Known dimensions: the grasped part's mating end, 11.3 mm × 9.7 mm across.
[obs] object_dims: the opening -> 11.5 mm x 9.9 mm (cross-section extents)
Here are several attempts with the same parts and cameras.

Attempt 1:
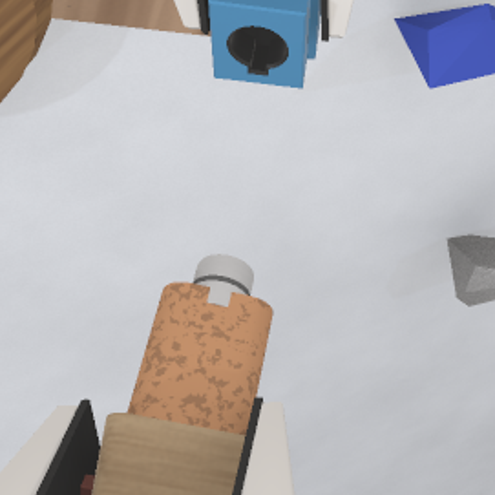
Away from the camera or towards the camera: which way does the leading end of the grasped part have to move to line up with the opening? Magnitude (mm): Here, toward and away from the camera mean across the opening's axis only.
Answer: towards, 14 mm
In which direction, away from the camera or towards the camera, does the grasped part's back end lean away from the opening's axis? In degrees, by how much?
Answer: towards, 5°
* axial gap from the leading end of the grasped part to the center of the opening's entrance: 38 mm

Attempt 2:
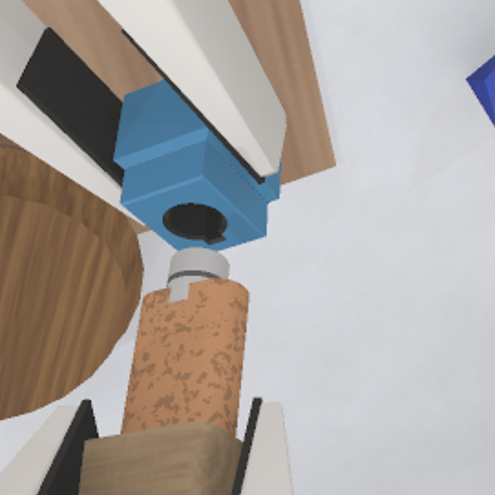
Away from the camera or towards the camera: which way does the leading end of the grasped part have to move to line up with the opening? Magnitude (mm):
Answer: away, 1 mm
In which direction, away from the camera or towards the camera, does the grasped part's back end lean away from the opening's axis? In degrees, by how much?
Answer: away, 2°
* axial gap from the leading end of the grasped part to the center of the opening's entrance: 9 mm

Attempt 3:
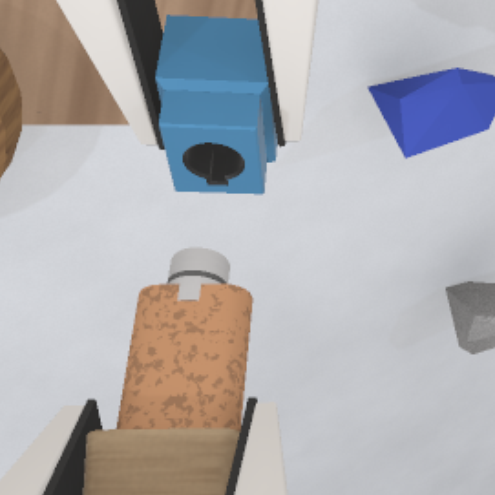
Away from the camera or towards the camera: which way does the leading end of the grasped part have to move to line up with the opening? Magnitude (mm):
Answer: 0 mm
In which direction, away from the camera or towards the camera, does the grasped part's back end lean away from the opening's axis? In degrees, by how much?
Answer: 0°
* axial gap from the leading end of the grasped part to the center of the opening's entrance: 21 mm

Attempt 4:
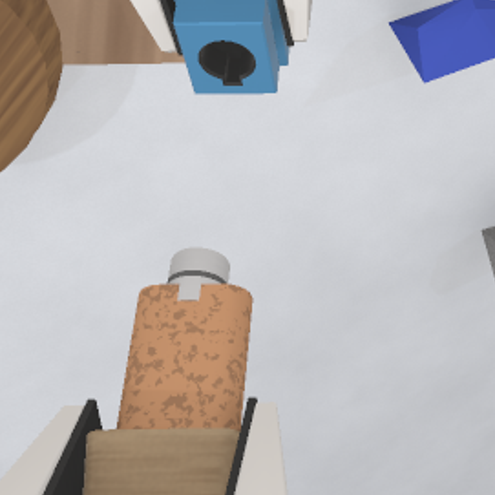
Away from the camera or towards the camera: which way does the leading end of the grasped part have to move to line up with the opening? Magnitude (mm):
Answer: 0 mm
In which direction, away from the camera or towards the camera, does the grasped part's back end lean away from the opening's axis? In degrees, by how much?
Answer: 0°
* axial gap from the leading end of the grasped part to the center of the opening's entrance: 46 mm
